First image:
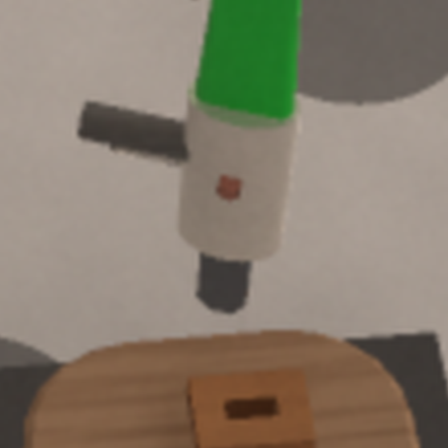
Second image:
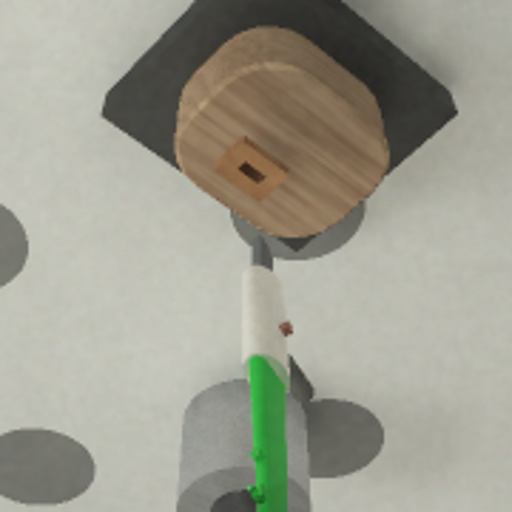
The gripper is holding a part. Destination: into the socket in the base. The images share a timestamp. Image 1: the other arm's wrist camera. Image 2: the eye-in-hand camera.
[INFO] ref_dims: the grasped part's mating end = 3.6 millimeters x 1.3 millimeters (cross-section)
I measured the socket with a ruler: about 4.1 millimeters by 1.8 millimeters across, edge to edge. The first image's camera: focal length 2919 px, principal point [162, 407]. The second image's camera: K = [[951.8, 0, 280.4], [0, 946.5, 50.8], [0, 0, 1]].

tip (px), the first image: [220, 308]
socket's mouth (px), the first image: [251, 408]
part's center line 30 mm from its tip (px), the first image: [251, 41]
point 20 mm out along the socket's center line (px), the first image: [272, 249]
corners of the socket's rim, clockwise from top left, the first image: [223, 400], [276, 396], [280, 415], [226, 420]
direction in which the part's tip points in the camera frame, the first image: [-0.05, 0.53, 0.85]
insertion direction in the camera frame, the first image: [-0.05, 0.55, 0.84]
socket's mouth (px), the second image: [251, 172]
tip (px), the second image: [261, 239]
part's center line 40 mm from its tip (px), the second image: [272, 498]
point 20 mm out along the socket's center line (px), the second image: [252, 265]
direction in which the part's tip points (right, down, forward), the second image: [-0.04, -0.46, 0.89]
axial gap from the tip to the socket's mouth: 11 mm
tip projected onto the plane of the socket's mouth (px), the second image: [260, 189]
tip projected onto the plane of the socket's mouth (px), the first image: [211, 396]
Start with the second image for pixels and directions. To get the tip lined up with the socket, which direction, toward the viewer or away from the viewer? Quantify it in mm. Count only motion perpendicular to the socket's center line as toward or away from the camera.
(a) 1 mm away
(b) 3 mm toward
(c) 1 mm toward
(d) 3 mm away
b
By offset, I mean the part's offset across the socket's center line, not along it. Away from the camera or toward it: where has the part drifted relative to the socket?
Away from it
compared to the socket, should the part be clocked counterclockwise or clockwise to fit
counterclockwise
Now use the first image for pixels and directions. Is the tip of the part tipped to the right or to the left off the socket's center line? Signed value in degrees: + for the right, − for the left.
0
